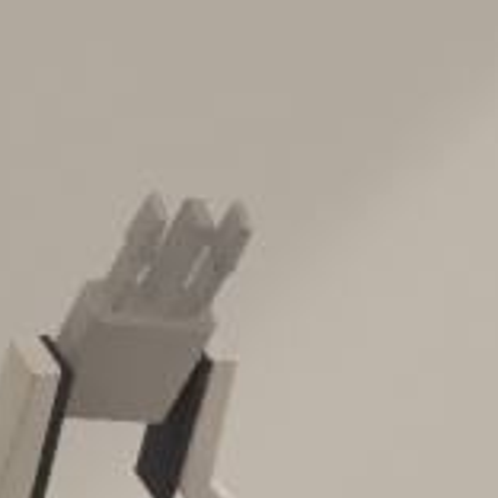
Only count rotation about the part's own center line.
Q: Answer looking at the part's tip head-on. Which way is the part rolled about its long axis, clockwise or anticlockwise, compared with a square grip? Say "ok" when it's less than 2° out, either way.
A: Clockwise

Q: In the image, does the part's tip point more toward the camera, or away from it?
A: Toward

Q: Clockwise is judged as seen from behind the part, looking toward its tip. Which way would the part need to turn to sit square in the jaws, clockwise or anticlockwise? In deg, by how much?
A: Clockwise, 8°

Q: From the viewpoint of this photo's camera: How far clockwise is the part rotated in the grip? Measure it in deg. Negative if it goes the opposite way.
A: 8

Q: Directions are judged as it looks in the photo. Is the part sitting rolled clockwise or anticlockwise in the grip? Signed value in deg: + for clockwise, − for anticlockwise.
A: 8
